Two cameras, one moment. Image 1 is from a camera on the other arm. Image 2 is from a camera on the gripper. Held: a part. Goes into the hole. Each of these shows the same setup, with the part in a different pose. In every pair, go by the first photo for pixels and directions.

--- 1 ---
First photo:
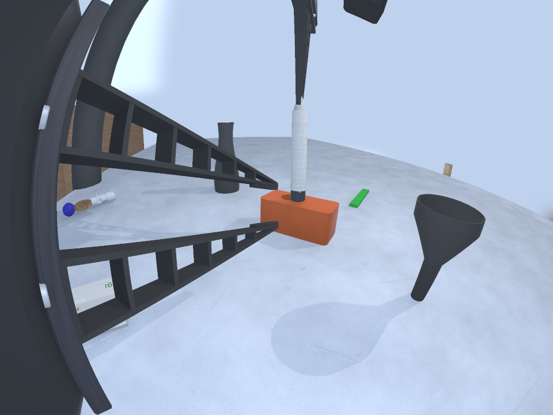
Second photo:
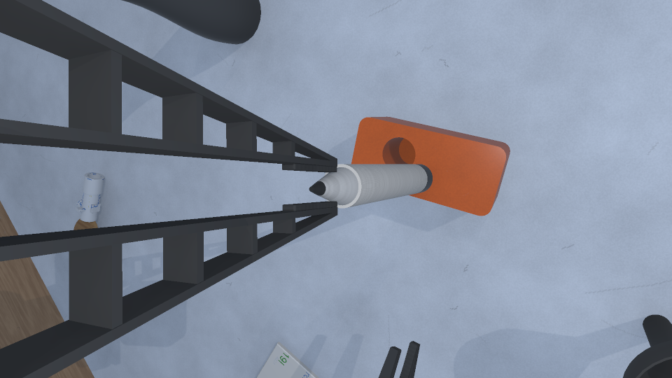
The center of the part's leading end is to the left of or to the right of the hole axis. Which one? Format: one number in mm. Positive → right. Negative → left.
9
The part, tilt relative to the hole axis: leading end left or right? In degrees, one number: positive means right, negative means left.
2
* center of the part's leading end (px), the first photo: (297, 200)
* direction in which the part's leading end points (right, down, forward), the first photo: [-0.01, 0.97, 0.25]

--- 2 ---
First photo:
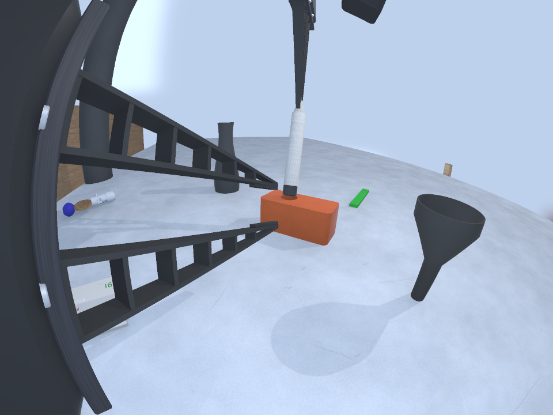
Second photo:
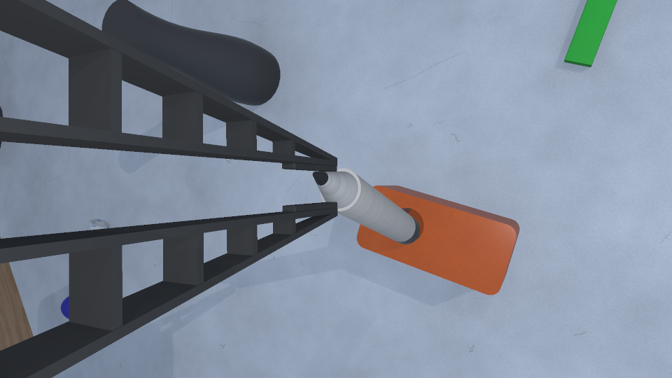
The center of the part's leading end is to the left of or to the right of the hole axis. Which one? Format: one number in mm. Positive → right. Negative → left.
0
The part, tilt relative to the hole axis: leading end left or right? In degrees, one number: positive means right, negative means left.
-4
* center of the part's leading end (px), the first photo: (289, 195)
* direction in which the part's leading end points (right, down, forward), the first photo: [-0.12, 0.99, 0.12]

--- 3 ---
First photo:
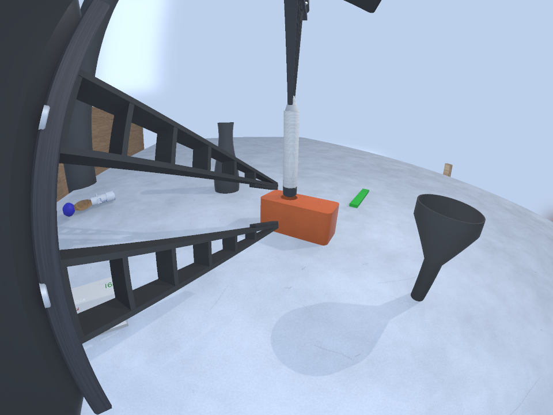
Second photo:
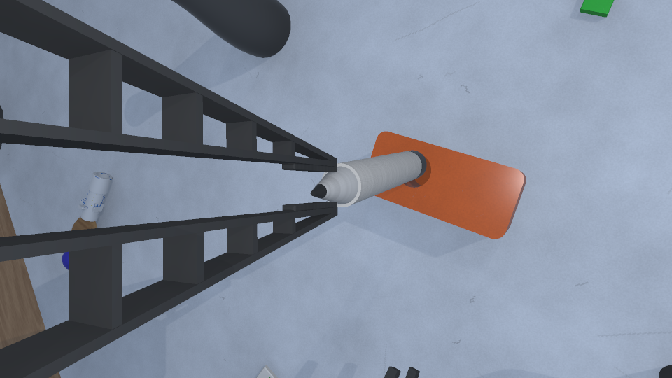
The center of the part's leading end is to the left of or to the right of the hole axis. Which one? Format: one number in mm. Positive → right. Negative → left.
0
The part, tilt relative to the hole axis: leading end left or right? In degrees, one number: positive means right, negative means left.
1
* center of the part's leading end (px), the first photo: (289, 194)
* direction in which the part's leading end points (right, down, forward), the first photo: [0.00, 0.88, 0.47]

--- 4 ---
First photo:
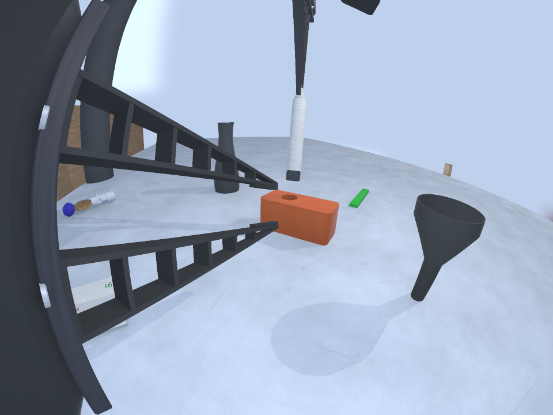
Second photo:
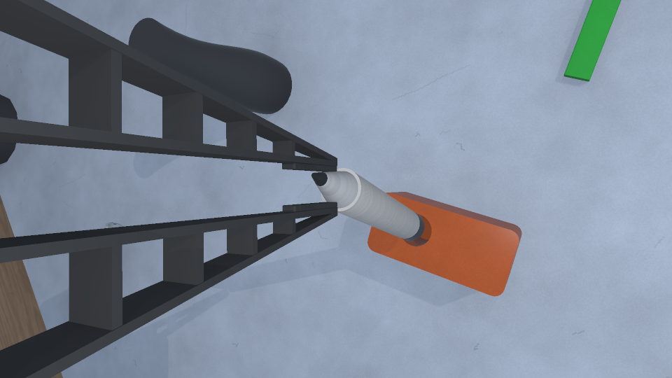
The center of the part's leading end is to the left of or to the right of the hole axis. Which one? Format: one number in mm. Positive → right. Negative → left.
3
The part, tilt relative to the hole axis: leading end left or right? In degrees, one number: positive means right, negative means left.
-2
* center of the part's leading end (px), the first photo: (292, 180)
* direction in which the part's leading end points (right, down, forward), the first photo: [-0.09, 0.99, 0.14]
